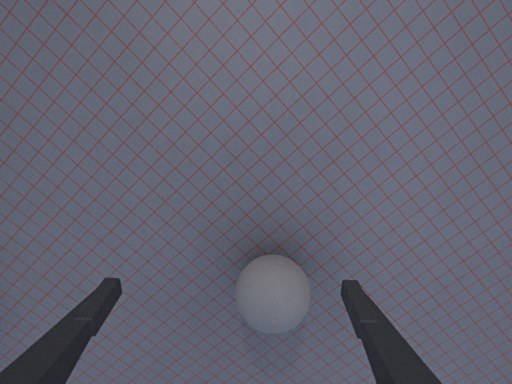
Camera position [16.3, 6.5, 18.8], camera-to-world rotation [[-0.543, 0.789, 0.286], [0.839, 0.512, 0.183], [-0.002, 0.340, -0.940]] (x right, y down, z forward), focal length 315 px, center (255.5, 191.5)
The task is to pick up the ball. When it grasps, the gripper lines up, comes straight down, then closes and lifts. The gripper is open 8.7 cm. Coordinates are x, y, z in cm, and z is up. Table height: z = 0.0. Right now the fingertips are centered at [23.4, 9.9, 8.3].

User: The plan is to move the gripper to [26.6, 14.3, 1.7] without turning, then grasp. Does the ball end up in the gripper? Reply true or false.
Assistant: true
